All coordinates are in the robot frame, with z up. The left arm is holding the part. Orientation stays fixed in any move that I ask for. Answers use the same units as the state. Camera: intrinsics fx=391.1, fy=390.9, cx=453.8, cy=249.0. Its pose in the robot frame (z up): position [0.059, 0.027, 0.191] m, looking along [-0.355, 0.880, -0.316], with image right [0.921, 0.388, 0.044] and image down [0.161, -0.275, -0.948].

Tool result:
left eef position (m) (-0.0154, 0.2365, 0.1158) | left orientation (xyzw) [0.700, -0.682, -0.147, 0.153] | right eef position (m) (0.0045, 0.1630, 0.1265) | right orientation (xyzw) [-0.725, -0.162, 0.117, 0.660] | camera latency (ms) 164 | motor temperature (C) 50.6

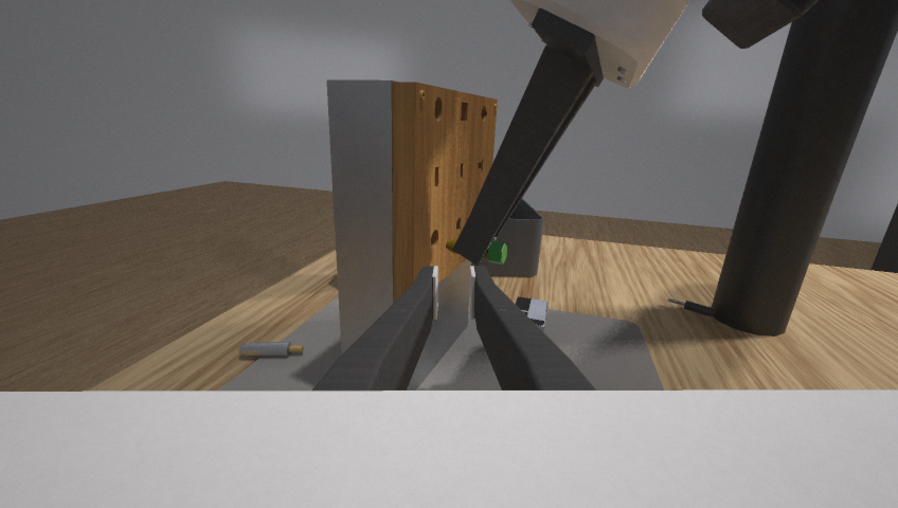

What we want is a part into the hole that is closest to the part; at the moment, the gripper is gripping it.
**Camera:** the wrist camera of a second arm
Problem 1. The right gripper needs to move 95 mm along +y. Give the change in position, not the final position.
(0.0000, 0.0950, 0.0000)
